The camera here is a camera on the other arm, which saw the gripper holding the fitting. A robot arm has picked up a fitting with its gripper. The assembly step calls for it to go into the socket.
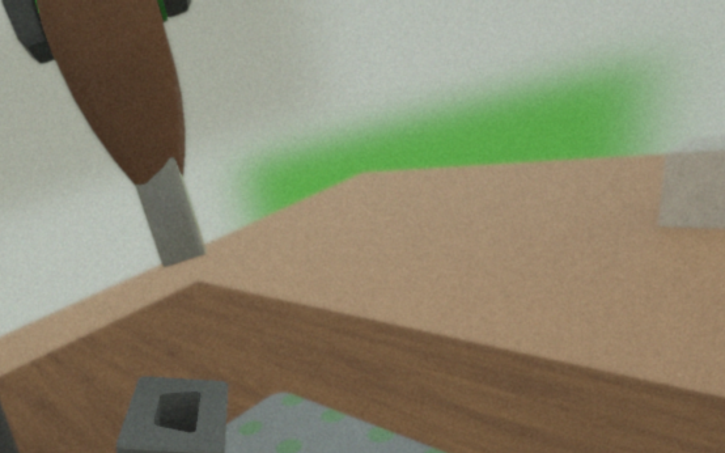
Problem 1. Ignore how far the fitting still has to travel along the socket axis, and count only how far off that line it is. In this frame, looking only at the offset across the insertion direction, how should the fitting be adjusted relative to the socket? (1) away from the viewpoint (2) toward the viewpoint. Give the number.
2
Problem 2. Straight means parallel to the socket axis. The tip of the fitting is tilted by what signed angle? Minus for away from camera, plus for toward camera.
+18°
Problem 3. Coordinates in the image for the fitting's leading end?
(186, 260)
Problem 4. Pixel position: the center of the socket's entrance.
(177, 409)
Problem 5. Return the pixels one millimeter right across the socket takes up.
5.2
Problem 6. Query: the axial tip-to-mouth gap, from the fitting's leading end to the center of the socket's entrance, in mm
27
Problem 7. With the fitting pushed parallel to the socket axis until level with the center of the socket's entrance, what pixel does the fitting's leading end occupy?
(183, 391)
